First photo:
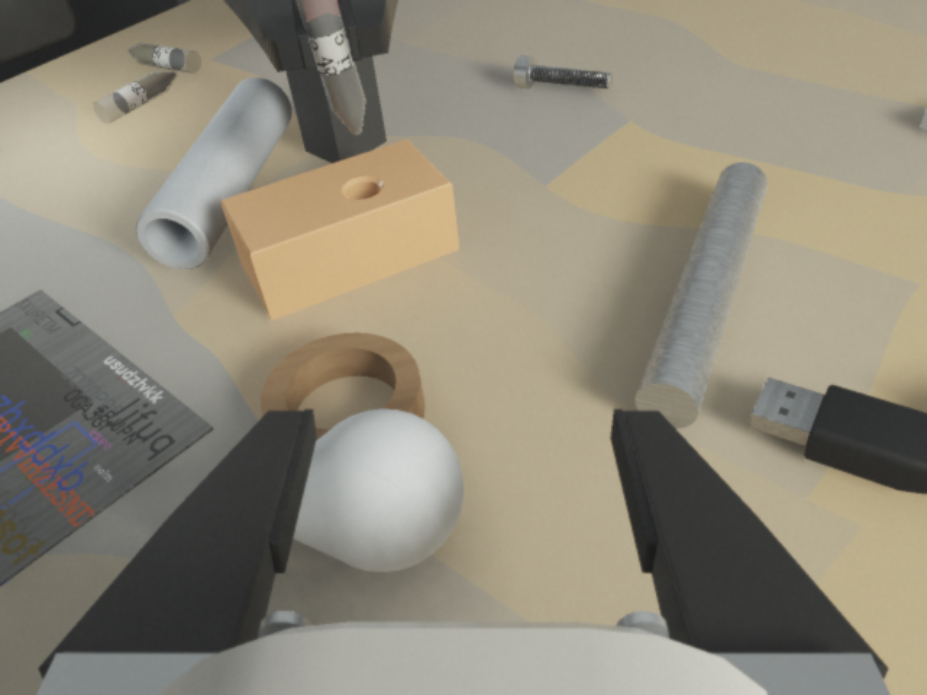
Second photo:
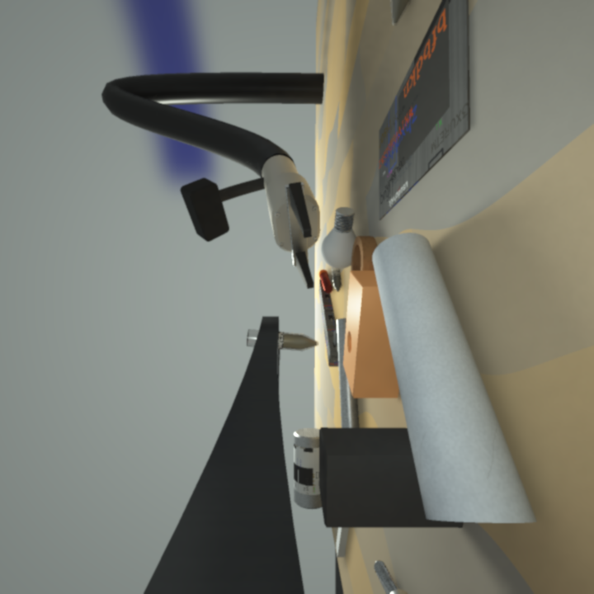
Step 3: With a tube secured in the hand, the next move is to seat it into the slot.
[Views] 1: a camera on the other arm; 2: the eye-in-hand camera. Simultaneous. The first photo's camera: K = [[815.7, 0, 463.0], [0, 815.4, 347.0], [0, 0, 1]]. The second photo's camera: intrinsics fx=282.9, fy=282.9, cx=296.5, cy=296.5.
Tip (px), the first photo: (357, 132)
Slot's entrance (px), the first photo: (362, 187)
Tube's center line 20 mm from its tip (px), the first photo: (334, 59)
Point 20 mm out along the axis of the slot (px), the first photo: (348, 119)
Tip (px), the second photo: (318, 343)
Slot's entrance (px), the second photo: (349, 342)
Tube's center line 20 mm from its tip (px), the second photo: (279, 340)
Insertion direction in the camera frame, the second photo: [1.00, 0.01, 0.01]
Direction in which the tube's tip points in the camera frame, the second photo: [0.99, 0.10, 0.07]
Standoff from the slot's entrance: 16.1 mm
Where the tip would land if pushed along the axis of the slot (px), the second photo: (348, 343)
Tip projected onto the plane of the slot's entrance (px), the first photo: (367, 186)
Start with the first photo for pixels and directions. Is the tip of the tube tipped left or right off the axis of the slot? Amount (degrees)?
6° right
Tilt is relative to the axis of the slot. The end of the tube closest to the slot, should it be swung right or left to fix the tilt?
It should be swung left.
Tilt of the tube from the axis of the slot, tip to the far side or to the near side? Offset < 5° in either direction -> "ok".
ok
